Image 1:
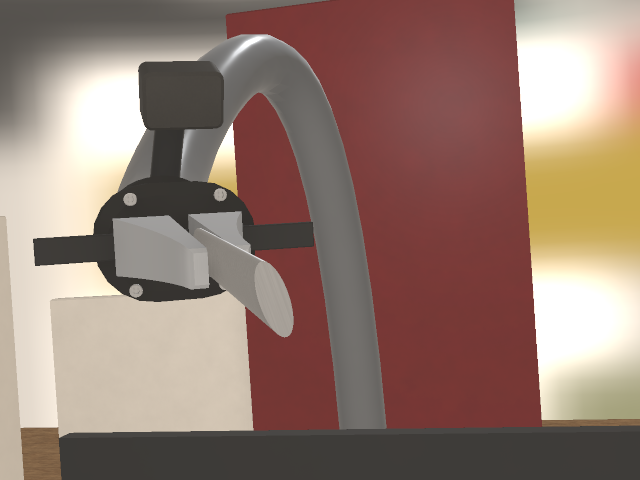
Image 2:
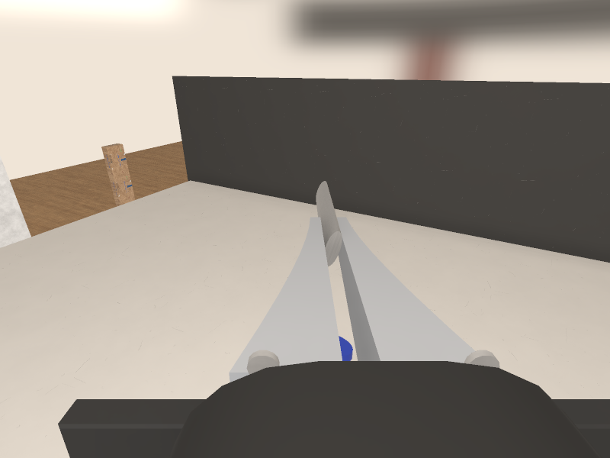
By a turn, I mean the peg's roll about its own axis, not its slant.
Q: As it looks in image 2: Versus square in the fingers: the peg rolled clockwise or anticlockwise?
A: Clockwise
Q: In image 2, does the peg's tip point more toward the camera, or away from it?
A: Away
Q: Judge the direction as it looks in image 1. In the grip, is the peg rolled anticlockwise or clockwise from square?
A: Anticlockwise
